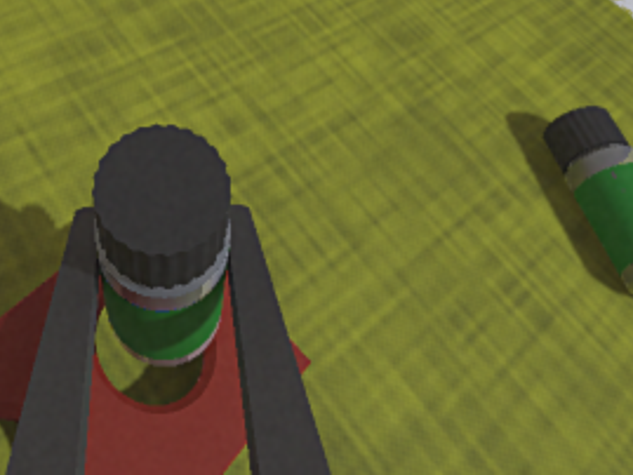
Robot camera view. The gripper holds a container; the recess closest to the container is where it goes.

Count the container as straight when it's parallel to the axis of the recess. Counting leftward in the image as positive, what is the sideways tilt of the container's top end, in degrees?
18°

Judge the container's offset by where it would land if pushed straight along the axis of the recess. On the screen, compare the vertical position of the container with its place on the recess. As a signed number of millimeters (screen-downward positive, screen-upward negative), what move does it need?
+1 mm

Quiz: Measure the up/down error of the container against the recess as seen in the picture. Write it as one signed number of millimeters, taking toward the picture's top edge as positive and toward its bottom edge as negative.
+1 mm

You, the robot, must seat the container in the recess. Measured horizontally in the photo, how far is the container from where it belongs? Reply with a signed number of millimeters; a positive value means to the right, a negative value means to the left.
-1 mm

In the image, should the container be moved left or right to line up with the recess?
Right

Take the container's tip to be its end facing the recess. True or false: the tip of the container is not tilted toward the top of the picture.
False

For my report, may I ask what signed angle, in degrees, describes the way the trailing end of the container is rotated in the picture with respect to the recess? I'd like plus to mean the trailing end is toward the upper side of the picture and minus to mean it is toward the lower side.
-5°

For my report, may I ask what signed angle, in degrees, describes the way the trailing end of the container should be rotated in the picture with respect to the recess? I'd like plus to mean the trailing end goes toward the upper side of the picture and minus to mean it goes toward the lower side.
+5°
